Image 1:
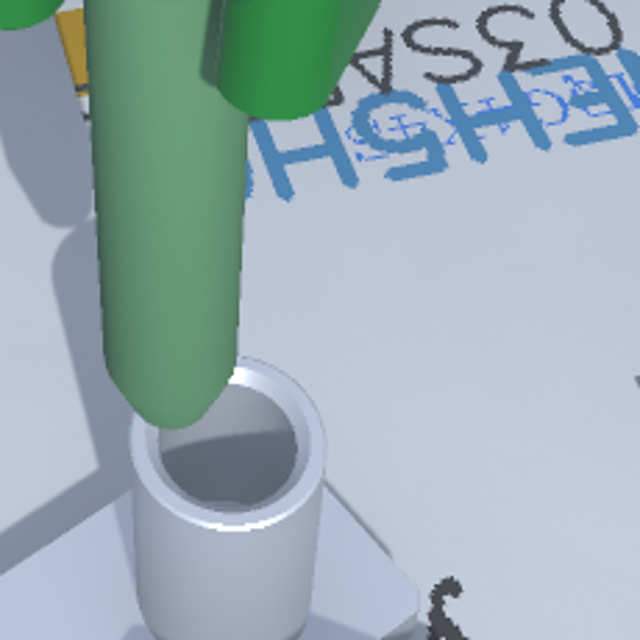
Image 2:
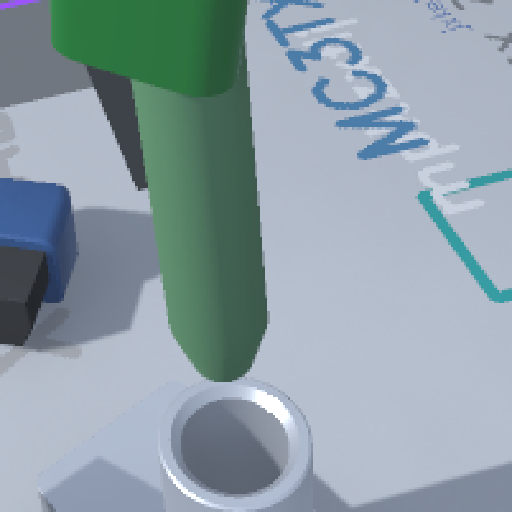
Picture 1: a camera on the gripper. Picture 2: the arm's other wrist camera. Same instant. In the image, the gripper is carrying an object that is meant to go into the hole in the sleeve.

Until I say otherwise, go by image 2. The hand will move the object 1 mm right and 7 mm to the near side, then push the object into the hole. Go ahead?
Not yet. Tilt the object's top 2.2 degrees right, pivoting on its bottom. Then make that move, and push it straight in.
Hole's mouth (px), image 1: (227, 436)
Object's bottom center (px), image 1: (170, 392)
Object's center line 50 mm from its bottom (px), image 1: (168, 113)
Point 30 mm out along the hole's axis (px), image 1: (231, 286)
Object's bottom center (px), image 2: (222, 356)
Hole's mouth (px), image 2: (234, 438)
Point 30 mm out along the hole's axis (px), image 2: (226, 300)
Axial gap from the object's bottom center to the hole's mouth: 10 mm
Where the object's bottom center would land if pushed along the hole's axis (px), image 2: (225, 401)
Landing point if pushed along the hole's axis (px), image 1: (170, 440)
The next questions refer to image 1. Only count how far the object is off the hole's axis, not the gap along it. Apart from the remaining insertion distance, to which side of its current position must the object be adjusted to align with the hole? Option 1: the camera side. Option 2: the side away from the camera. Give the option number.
2
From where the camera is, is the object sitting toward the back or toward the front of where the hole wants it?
front
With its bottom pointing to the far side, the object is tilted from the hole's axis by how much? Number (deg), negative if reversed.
2.2
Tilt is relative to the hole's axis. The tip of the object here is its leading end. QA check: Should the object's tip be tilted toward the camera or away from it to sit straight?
The tip should be tilted 2.2° toward the camera.
